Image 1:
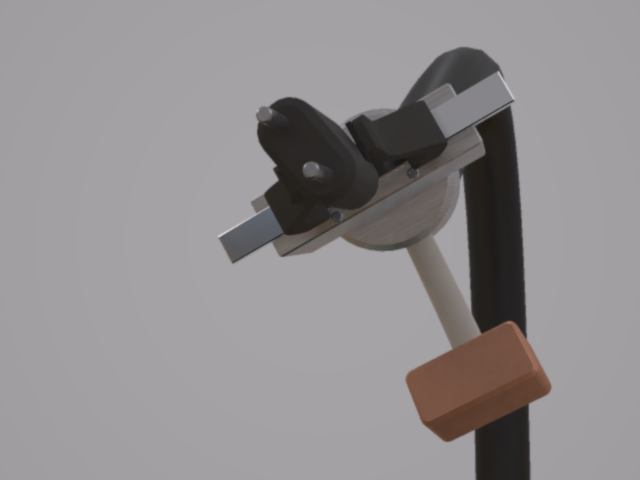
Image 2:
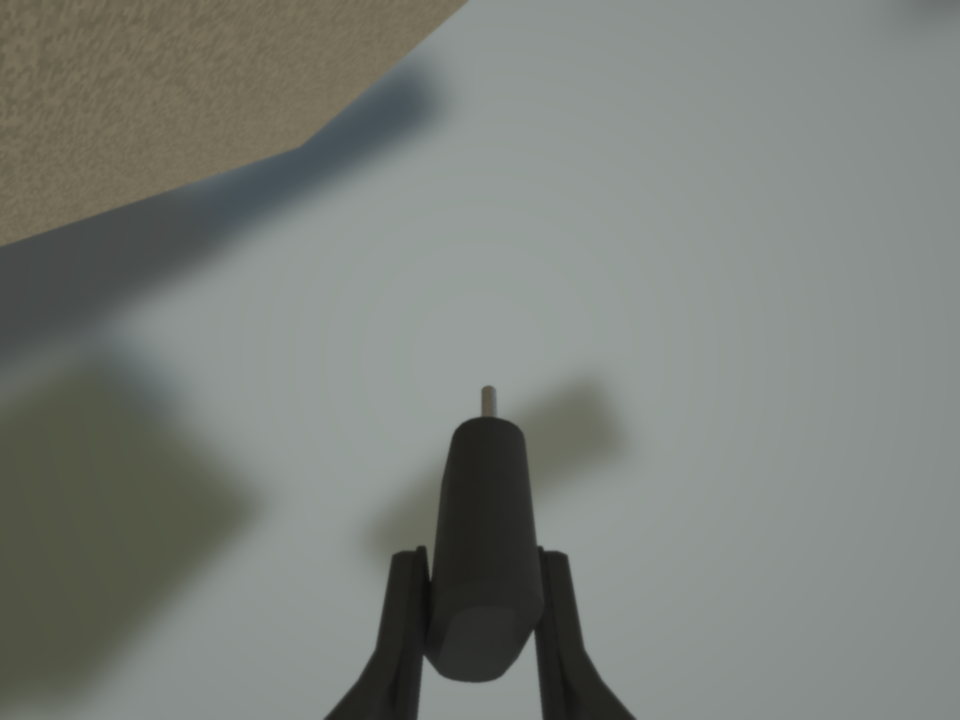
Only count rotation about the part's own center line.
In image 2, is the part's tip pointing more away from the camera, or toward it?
away
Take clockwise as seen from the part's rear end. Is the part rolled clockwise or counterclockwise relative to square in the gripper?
clockwise
